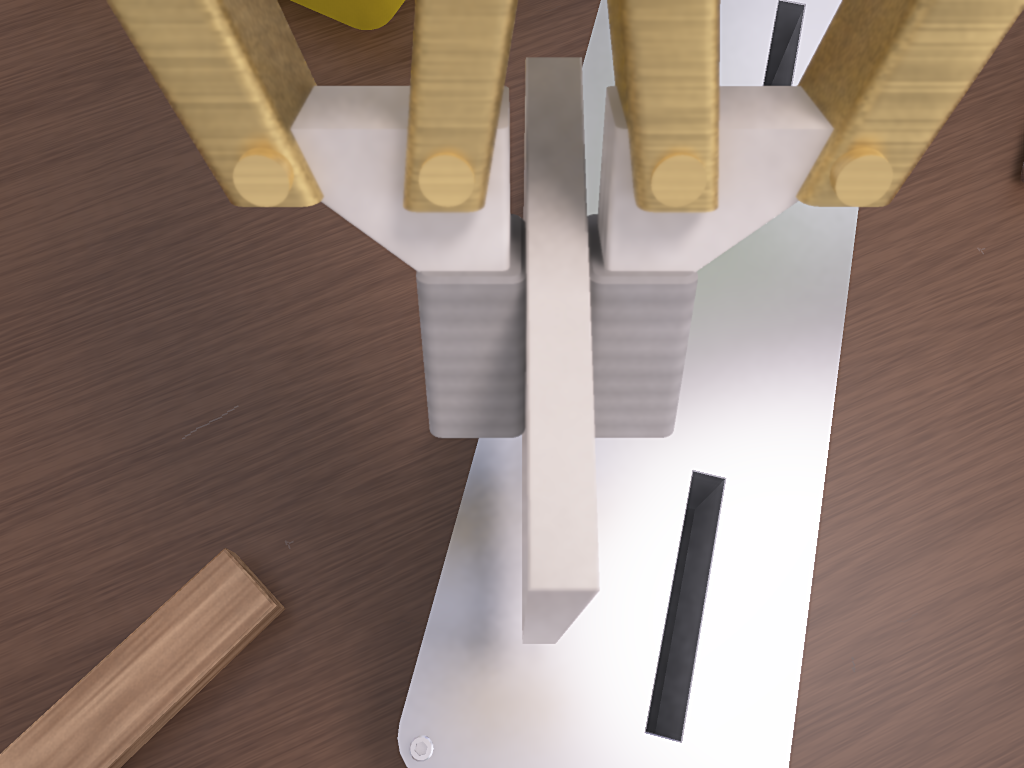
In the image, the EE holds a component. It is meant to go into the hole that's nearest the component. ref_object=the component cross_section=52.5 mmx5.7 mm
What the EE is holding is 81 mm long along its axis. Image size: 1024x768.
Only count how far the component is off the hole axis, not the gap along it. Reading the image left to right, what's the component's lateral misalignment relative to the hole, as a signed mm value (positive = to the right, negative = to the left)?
-31.3 mm
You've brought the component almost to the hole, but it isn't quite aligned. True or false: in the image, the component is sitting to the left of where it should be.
True
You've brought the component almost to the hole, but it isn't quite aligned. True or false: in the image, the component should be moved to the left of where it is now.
False
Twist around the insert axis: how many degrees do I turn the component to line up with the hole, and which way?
14°, clockwise
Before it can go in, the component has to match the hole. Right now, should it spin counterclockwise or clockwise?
clockwise
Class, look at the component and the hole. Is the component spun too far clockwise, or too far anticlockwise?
anticlockwise
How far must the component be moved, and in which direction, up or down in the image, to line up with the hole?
16.0 mm down
